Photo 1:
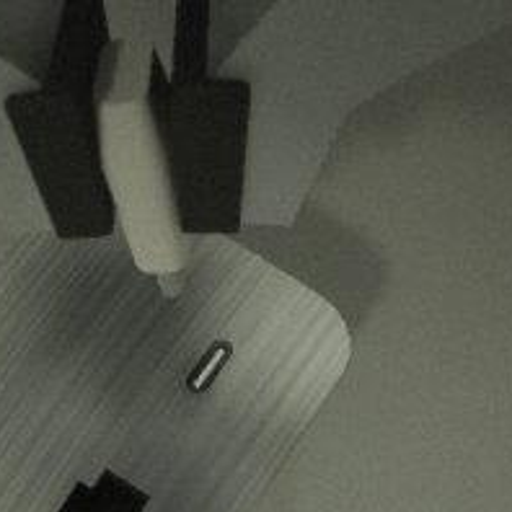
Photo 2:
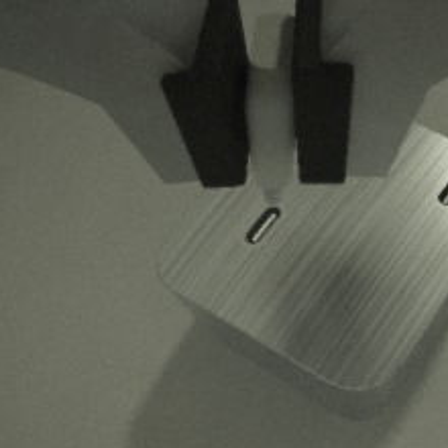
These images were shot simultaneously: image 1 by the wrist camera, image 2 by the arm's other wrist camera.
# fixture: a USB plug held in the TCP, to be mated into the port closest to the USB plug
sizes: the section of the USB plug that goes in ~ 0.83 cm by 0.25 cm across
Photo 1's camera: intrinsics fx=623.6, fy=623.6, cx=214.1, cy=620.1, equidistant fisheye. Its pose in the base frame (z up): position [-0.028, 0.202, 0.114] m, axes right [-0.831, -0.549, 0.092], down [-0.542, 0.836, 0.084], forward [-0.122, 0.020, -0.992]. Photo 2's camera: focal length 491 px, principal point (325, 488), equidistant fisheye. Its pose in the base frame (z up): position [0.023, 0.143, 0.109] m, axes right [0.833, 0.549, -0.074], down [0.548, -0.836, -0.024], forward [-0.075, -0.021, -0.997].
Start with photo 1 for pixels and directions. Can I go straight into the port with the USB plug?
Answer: No. Swing the USB plug's upper end 10° to the right and 5° nearer to the camera, pivoting on its leading end. Turn it 33° clockwise, as seen from its upper end. Move the USB plug 6 mm to the right and 4 mm nearer to the camera. Then guide it straight in.
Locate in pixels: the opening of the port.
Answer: (209, 366)
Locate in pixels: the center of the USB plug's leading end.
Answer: (173, 266)
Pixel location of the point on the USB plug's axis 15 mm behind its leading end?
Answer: (152, 179)
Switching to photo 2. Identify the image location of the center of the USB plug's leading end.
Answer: (274, 181)
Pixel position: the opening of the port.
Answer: (263, 224)
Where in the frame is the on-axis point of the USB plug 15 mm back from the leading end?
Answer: (273, 118)
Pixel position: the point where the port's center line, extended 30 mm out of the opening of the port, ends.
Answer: (221, 114)
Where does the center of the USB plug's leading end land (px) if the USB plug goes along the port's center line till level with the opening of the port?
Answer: (293, 246)
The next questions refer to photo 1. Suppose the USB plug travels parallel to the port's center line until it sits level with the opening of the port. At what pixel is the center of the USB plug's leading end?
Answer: (169, 331)
